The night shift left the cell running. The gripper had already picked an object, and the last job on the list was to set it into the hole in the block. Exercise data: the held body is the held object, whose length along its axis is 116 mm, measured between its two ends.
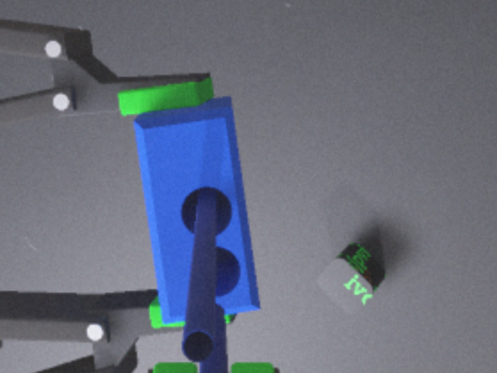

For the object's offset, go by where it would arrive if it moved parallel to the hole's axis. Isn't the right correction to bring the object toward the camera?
Yes
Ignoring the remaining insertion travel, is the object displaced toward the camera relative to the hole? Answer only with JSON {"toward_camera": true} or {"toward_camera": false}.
{"toward_camera": false}
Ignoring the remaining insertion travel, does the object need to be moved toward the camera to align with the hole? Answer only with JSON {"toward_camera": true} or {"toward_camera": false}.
{"toward_camera": true}
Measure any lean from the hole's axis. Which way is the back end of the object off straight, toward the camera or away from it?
Toward the camera, by 7.8°.
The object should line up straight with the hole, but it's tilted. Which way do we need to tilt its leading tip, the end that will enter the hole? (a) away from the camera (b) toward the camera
b
